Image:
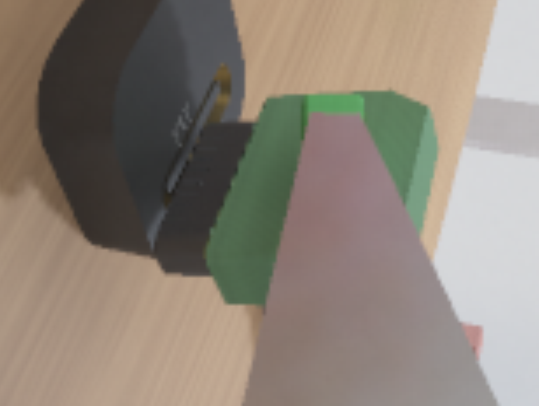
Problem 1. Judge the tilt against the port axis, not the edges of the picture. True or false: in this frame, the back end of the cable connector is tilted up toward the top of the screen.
True

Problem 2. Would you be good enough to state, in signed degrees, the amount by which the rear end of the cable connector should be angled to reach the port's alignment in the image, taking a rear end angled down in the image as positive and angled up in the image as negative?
+10°

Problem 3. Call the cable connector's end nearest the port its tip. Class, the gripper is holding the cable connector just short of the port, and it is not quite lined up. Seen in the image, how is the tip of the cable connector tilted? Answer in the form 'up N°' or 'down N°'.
down 10°

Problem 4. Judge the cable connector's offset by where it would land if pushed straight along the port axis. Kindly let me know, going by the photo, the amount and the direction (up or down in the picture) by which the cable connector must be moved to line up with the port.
Up, 9 mm

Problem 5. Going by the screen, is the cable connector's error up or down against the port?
The error is down on the screen.

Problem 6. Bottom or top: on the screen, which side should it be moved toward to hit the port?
top

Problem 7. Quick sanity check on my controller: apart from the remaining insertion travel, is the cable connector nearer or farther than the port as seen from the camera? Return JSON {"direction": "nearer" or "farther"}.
{"direction": "nearer"}

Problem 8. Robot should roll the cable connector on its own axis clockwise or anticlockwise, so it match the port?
anticlockwise

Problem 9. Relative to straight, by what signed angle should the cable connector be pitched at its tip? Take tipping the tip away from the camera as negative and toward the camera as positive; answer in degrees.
+5°

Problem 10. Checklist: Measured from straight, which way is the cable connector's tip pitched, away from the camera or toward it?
The tip is pitched 5° away from the camera.
